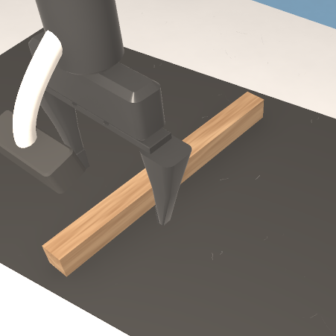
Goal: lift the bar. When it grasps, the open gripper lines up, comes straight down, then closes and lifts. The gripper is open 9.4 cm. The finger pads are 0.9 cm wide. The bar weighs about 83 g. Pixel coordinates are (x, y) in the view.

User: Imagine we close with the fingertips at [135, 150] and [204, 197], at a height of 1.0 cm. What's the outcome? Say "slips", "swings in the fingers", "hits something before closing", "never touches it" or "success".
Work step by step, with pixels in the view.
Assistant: Way in: clear.
The fingers overlap it by 1.3 cm from their tips.
Width at the pads: 2.2 cm
Once gripped, the pads press on it head-on.
Weight: about 83 g
Center of mass: [169, 171], 0.1 cm horizontally from the middle of where it's gripped
The pads can hold that.
Answer: success
